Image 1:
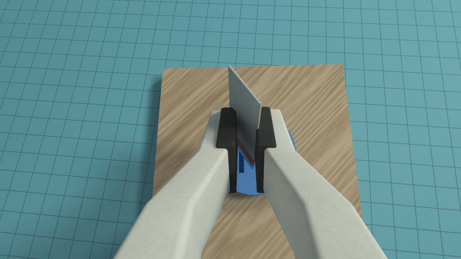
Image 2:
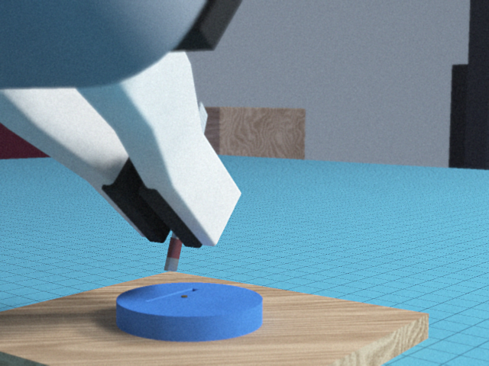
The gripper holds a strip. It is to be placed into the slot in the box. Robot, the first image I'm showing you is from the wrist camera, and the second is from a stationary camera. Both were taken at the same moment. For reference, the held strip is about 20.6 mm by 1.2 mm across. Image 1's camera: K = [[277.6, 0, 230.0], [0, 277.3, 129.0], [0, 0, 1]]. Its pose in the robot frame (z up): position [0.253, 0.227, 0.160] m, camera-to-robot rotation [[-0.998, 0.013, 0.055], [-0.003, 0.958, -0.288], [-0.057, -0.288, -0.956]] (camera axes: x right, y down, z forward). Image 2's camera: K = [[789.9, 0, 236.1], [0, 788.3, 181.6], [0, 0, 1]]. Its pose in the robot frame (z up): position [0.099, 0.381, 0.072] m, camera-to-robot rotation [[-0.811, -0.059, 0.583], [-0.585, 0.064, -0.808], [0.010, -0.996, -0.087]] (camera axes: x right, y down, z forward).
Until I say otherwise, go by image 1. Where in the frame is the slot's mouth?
(241, 152)

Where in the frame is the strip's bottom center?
(241, 152)

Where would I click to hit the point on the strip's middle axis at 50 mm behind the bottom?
(244, 87)

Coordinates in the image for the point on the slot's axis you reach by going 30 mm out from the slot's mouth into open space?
(239, 137)

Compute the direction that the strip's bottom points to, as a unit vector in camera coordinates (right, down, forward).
[0.02, 0.53, 0.85]

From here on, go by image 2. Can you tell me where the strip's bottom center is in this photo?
(170, 270)

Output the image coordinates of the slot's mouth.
(173, 295)

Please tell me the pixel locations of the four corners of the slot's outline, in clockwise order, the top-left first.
(146, 301), (192, 288), (198, 289), (153, 302)

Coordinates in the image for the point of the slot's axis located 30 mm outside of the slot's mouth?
(173, 199)

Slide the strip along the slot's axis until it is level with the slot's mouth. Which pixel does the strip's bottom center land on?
(170, 296)

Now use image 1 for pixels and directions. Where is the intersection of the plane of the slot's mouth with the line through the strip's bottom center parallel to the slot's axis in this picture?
(242, 155)

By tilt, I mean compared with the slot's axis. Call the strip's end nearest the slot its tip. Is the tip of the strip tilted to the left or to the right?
The tip is tilted to the left.

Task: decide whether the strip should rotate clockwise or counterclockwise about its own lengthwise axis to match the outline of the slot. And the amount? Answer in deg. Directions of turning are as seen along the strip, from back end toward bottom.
Clockwise, 32°

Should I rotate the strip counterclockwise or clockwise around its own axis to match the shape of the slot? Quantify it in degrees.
Clockwise, 32°

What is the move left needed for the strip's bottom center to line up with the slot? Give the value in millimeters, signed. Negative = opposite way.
0.5

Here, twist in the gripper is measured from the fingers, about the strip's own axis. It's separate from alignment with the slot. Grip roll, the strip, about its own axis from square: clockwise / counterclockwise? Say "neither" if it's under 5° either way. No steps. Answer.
Counterclockwise

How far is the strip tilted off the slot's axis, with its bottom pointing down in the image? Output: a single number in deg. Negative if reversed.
15

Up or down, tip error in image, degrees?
Down 15°

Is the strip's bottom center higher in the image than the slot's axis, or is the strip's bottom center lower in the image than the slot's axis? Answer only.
Lower

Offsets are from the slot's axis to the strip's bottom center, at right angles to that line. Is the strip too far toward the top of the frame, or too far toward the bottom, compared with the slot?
Too far toward the bottom

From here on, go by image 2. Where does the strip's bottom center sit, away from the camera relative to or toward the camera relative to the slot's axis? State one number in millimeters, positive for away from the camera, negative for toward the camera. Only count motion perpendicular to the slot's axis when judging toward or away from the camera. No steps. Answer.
-1.9

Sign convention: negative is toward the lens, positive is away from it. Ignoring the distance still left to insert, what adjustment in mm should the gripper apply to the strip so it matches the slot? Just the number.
1.9
